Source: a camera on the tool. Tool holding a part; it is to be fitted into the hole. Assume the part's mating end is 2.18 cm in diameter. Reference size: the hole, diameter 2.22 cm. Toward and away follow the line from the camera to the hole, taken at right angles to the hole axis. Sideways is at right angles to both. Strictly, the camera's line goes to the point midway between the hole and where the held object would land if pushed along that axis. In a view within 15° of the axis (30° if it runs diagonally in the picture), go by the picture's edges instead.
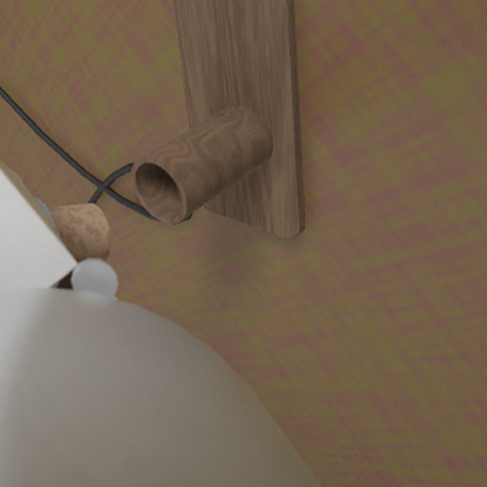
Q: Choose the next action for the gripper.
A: Tilt the part's tail end 18 degrees down in the image, pivoting on its leading end. Move the part 1 mm up in the image and 1 mm toward the camera. Then push it straight in.
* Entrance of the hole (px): (157, 190)
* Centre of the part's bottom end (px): (94, 233)
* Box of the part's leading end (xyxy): [79, 203, 111, 263]
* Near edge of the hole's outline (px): (174, 180)
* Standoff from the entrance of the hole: 31 mm
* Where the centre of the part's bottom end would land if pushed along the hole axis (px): (158, 192)
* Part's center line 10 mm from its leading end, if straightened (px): (71, 247)
